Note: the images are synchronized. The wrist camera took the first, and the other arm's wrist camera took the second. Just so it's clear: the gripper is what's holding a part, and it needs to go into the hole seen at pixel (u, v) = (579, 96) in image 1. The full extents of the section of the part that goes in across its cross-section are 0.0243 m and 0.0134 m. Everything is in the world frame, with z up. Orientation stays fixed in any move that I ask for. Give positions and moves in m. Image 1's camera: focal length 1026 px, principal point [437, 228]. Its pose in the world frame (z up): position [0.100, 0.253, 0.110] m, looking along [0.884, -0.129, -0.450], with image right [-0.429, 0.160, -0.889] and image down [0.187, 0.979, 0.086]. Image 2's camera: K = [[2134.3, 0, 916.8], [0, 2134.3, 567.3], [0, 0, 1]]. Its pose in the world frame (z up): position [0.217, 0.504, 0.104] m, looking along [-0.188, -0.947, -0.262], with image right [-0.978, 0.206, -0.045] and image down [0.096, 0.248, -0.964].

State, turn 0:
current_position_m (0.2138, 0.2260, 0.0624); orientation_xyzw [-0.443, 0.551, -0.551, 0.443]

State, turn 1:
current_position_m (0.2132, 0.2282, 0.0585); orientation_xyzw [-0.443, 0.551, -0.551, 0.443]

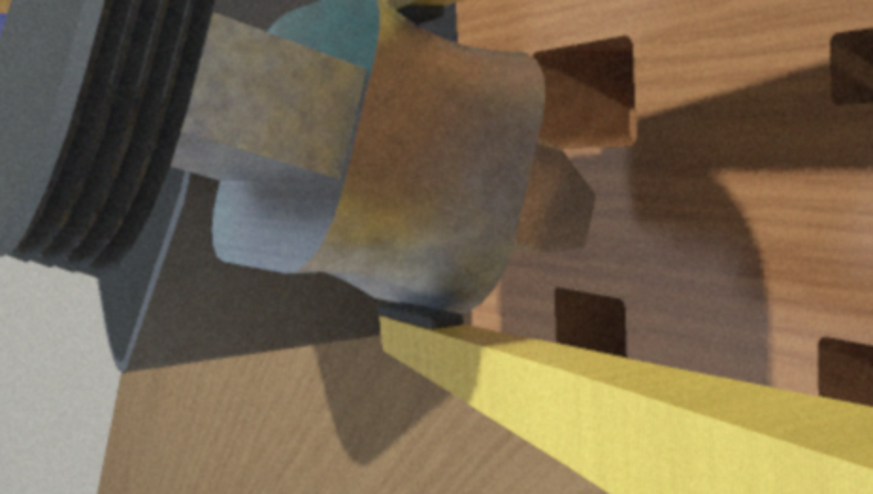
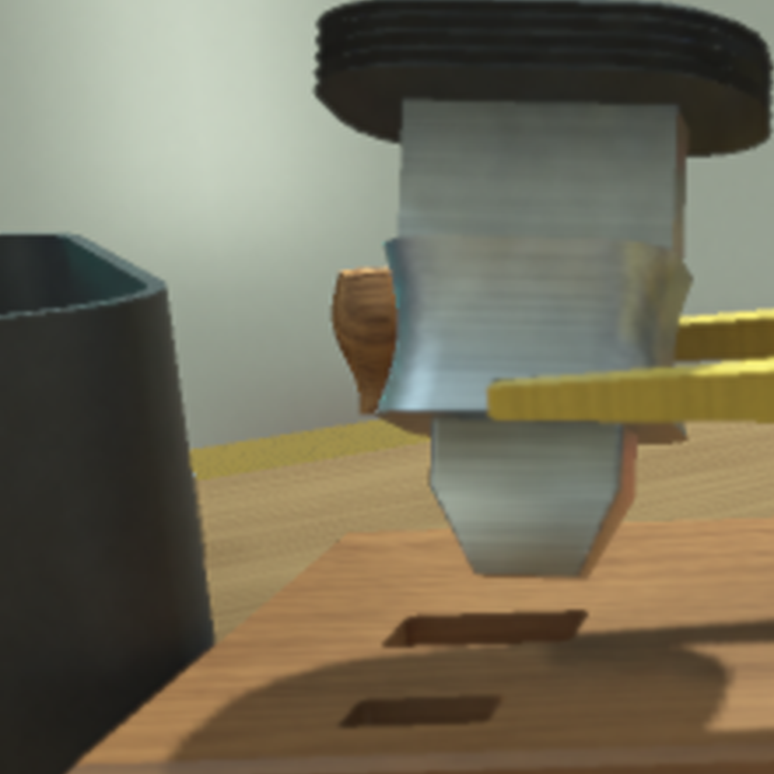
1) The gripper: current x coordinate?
0.2132 m

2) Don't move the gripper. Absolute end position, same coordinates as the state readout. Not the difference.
(0.2132, 0.2282, 0.0585)

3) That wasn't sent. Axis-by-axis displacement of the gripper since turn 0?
(-0.0006, 0.0022, -0.0039)
